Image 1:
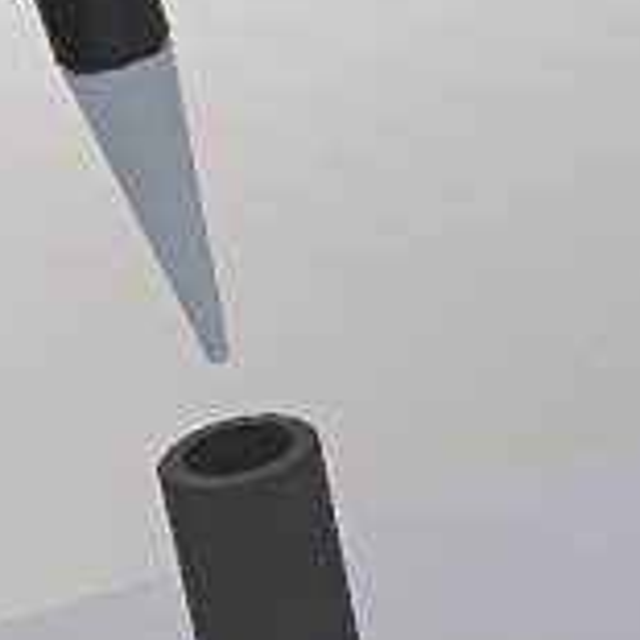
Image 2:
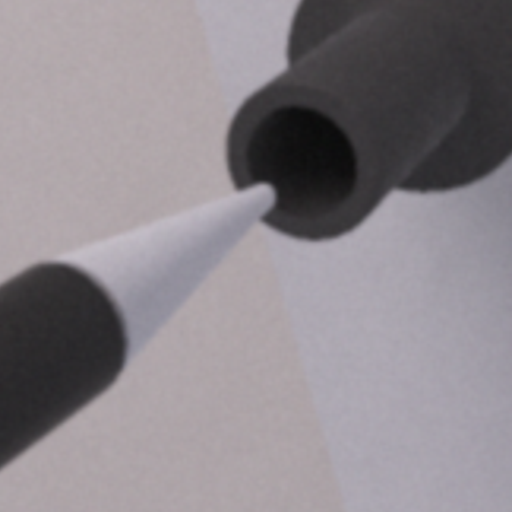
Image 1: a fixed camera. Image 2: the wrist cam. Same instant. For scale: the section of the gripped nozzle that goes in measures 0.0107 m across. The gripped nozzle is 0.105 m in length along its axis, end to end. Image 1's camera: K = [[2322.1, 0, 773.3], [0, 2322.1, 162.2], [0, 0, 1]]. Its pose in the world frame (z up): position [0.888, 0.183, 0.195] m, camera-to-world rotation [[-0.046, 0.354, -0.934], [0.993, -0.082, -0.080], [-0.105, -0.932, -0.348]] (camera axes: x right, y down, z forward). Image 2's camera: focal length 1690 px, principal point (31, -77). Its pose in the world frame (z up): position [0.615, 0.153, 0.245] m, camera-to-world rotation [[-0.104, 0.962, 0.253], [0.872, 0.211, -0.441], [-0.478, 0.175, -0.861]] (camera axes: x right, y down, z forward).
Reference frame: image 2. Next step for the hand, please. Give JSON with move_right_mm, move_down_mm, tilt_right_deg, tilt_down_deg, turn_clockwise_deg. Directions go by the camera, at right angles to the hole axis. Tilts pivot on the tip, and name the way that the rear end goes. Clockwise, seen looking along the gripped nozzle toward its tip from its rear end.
{"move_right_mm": -0.1, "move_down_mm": -0.1, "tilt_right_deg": 6, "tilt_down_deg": -1, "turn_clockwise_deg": 0}
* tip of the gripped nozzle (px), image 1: (220, 359)
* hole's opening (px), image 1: (238, 449)
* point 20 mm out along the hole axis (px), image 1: (201, 271)
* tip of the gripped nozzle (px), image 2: (265, 195)
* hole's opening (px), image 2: (301, 162)
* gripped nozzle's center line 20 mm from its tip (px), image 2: (157, 267)
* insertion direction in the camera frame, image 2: [0.48, -0.17, 0.86]
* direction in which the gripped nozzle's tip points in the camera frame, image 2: [0.57, -0.18, 0.80]
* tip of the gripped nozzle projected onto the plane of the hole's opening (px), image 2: (302, 163)
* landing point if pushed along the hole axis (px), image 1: (239, 449)
